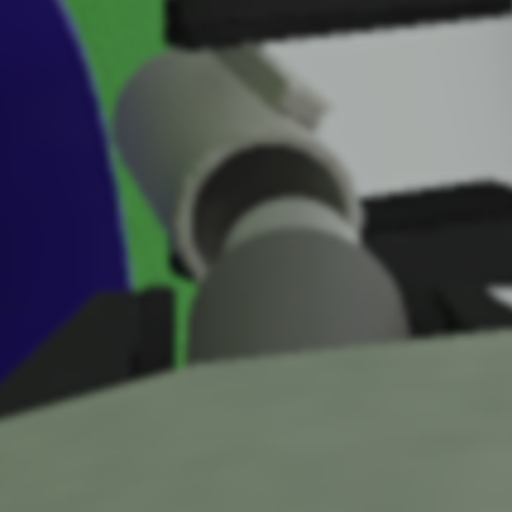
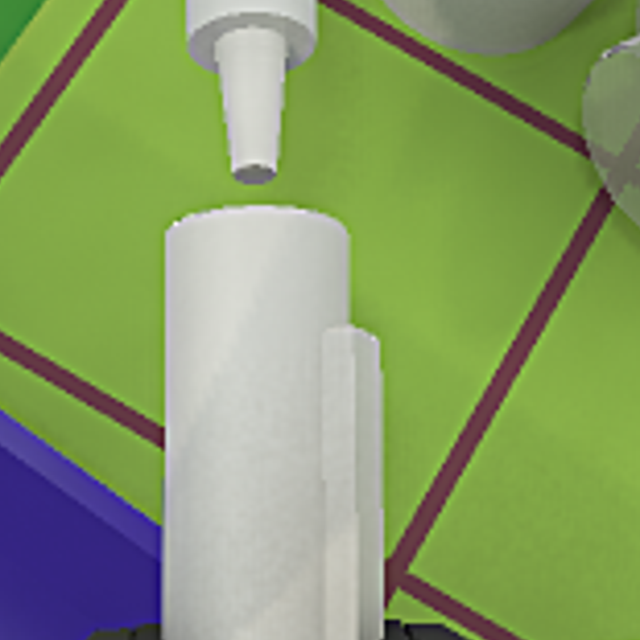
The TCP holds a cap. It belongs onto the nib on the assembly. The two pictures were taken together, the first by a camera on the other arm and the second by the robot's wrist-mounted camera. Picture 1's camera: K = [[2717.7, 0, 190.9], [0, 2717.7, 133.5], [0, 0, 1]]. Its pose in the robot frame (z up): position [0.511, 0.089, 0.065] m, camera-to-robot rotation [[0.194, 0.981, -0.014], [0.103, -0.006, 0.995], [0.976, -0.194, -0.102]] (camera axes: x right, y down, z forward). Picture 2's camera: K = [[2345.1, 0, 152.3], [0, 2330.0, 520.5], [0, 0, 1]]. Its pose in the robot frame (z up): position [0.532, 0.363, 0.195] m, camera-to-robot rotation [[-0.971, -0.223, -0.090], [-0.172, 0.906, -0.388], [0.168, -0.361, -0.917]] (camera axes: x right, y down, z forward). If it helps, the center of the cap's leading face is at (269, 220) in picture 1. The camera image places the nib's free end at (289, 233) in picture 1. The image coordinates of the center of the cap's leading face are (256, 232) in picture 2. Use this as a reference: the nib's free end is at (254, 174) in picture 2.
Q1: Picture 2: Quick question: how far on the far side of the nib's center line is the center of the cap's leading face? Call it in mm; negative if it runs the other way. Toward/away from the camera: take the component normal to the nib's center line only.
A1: +1
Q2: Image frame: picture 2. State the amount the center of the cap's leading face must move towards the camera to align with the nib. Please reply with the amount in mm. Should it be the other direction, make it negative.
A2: +1
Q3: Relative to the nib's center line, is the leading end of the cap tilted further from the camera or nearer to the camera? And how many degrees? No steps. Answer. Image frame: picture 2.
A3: 9° nearer
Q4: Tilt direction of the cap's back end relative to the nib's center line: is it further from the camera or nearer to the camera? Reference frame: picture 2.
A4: Further
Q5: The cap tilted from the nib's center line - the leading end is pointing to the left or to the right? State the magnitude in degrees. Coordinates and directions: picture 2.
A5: 1° right
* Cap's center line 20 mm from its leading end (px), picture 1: (227, 169)
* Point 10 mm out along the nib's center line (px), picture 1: (287, 203)
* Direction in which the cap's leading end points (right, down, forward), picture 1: [0.13, 0.17, -0.98]
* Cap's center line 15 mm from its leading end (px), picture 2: (257, 436)
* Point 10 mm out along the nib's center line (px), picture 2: (257, 302)
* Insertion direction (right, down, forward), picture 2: [-0.01, -0.95, 0.32]
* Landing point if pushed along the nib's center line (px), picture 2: (255, 183)
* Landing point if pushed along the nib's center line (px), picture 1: (269, 233)
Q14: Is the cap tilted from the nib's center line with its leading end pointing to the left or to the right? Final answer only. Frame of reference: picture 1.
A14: Right
